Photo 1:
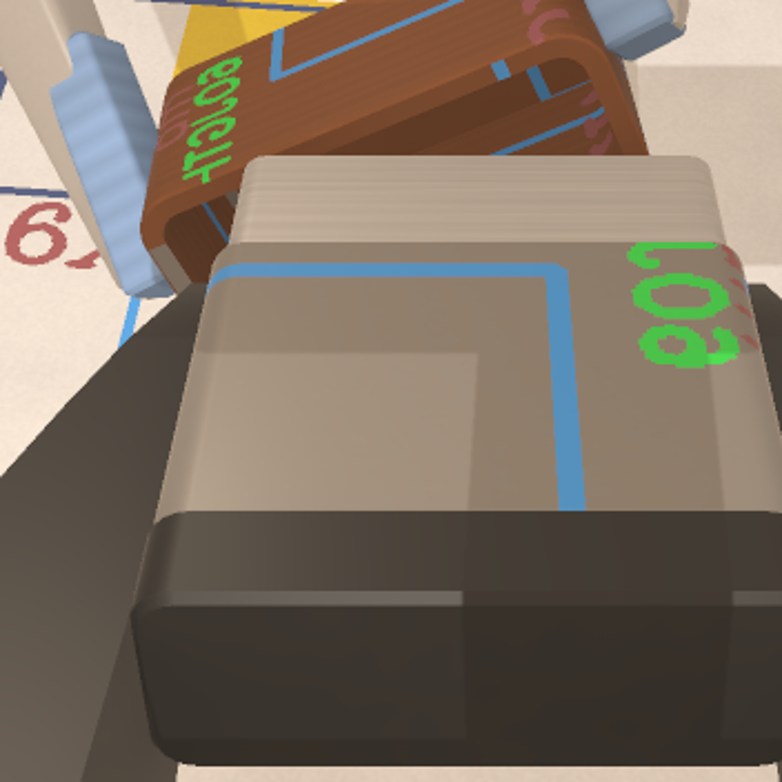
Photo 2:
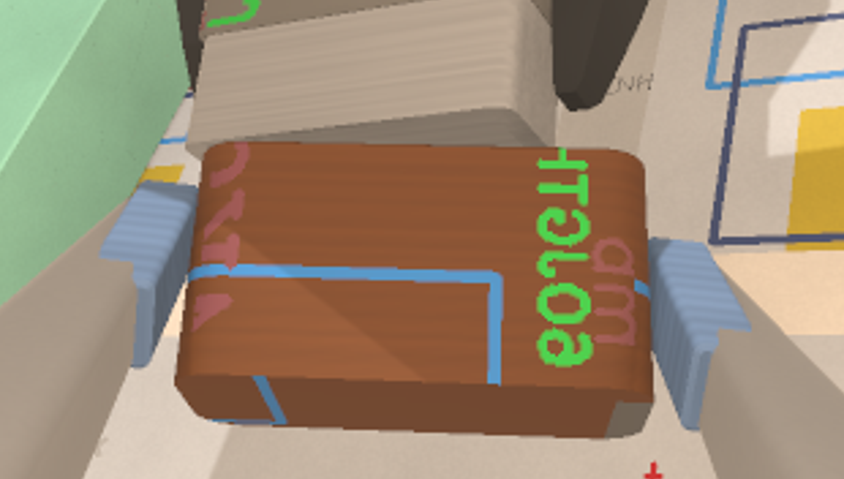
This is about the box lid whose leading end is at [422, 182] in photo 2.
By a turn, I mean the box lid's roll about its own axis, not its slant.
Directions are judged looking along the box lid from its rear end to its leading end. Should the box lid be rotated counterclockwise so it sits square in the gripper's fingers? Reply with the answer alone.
no

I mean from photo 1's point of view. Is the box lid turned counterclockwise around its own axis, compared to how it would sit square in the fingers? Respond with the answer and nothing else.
no

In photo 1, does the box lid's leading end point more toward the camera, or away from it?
toward

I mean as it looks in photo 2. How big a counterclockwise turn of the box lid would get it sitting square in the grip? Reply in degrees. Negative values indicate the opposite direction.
-7
